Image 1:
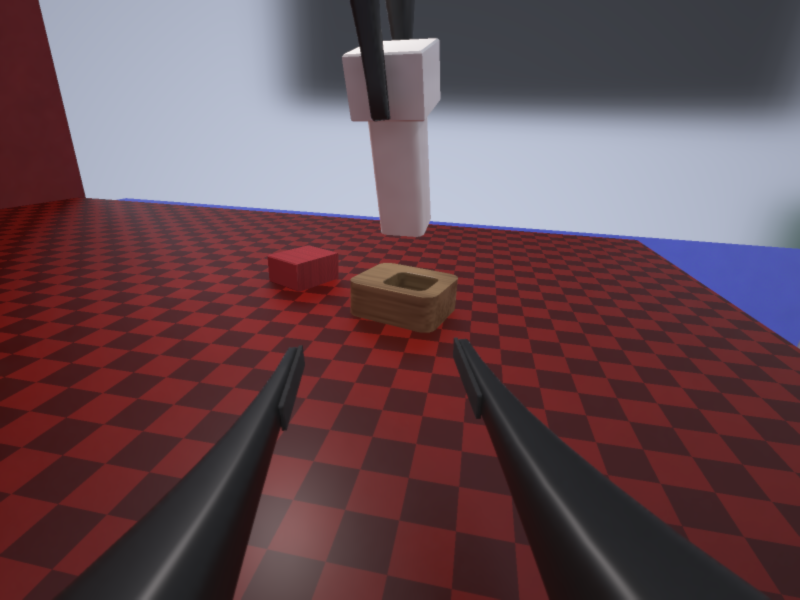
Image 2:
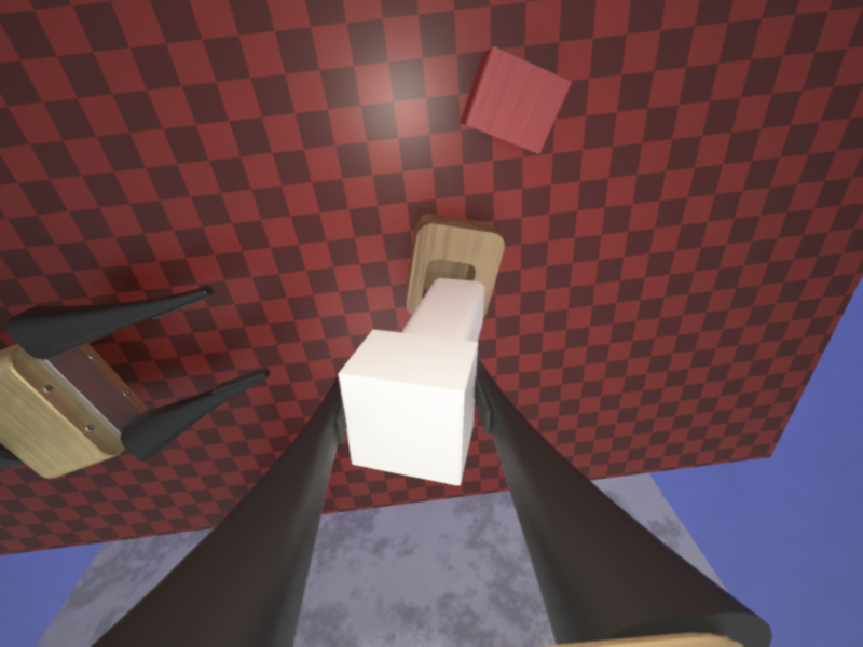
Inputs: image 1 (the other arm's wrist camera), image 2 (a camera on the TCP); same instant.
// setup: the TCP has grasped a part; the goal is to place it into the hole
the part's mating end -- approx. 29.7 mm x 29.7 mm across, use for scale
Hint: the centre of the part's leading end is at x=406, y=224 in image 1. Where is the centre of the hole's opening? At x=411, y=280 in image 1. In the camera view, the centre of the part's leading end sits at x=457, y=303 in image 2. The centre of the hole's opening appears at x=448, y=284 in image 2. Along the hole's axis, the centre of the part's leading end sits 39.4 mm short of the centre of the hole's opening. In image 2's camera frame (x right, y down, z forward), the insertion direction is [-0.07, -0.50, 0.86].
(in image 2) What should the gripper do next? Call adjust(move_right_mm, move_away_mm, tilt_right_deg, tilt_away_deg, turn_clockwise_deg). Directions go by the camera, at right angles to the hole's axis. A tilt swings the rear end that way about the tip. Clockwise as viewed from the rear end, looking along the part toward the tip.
adjust(-2.4, 5.3, 17, 7, 10)
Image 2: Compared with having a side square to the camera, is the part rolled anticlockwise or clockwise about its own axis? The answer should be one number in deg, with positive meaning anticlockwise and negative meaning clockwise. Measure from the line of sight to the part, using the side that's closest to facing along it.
20
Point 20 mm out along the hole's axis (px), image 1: x=412, y=253
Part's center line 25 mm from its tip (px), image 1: x=403, y=190
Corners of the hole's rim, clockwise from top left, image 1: x=380, y=283, x=400, y=270, x=441, y=278, x=423, y=292
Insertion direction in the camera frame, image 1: [-0.04, 0.93, 0.37]
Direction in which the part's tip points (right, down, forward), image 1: [0.08, 0.78, 0.62]
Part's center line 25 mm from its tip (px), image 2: x=449, y=324
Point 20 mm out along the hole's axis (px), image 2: x=452, y=297
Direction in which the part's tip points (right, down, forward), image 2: [0.24, -0.46, 0.85]
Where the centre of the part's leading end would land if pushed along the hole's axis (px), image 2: x=450, y=276
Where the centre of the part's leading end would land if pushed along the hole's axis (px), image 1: x=404, y=279
